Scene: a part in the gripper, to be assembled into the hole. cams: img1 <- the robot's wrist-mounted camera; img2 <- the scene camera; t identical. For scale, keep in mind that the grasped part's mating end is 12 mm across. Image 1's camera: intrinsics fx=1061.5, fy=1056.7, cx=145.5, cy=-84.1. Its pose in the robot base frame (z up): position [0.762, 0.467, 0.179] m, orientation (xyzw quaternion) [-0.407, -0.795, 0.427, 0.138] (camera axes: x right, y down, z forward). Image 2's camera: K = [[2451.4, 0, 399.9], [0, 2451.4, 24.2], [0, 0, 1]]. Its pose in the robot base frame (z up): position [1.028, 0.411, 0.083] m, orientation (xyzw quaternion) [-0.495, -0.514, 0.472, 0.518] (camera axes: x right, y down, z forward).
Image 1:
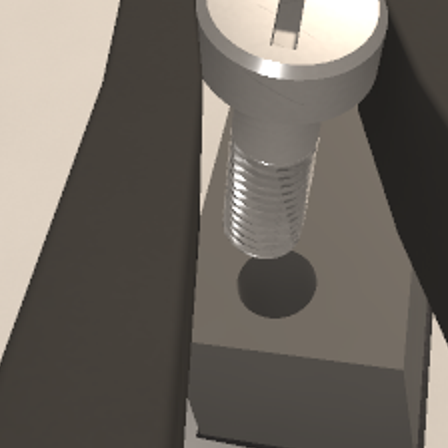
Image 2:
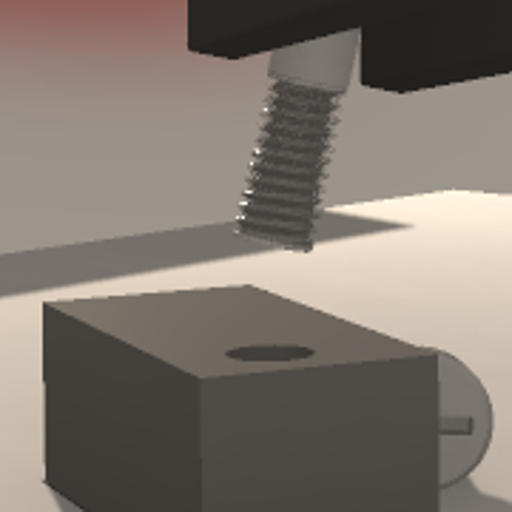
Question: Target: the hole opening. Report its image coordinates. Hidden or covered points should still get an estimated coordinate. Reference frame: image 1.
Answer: [276, 282]
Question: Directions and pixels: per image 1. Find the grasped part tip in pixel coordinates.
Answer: [262, 225]
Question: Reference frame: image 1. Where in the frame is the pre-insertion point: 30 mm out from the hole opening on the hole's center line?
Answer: [247, 157]
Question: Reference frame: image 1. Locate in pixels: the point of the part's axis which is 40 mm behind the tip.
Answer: [285, 47]
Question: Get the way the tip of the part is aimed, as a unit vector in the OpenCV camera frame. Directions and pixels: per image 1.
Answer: [0.00, 0.75, 0.66]
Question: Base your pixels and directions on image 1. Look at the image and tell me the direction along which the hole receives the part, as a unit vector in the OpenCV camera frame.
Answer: [0.21, 0.79, 0.57]
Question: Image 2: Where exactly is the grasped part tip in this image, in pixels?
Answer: [272, 243]
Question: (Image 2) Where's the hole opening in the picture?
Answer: [270, 353]
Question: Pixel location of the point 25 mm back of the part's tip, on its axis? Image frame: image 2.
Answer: [310, 68]
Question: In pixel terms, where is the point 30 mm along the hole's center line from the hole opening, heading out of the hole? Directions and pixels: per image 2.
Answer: [267, 140]
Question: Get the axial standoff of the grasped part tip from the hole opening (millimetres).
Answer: 15.6 mm
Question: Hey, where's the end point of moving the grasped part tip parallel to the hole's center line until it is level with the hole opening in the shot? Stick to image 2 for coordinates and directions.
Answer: [273, 354]
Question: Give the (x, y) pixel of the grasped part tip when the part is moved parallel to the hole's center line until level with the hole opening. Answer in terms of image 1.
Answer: [276, 287]
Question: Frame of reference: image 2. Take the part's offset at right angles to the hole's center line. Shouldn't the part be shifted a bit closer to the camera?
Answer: No
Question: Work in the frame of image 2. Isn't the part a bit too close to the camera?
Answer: Yes
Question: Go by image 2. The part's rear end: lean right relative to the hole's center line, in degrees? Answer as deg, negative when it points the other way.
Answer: 13
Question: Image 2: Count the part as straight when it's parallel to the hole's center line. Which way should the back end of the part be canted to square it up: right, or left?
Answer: It should be canted left.
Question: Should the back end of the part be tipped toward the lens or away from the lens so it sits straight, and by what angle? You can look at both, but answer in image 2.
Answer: Toward the lens, 3°
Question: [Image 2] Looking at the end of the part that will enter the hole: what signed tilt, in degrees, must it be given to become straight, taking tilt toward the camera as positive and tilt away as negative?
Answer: -3°
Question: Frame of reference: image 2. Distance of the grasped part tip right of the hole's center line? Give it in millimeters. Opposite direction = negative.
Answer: 0.5
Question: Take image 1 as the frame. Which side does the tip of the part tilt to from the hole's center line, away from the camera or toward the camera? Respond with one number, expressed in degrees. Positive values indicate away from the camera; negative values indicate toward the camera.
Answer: 7
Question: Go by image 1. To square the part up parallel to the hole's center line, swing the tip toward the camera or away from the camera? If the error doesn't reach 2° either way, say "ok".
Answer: toward
